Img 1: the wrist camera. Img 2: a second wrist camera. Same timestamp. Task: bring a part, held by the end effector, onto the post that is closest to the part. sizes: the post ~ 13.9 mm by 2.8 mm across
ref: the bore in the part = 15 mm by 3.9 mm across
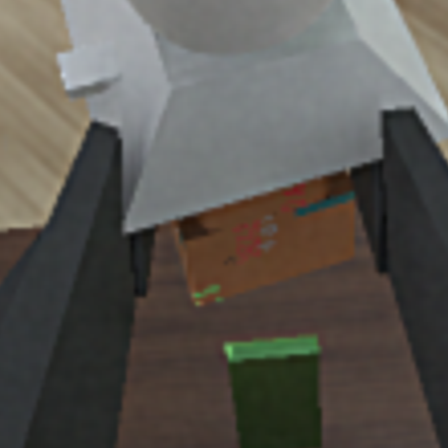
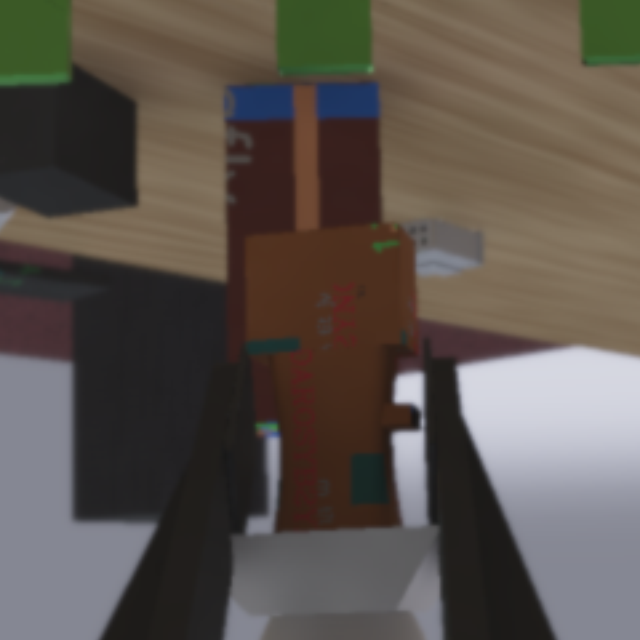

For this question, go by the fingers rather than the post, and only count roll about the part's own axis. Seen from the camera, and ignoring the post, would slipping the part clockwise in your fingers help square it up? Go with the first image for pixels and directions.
Yes

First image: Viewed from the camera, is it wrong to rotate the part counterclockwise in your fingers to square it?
Yes

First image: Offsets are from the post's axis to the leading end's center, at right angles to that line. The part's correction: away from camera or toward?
Toward the camera.

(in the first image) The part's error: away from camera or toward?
Away from the camera.

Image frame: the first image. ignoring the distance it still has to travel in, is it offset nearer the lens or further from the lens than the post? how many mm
further from the lens, 3.0 mm

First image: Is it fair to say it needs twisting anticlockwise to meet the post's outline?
No
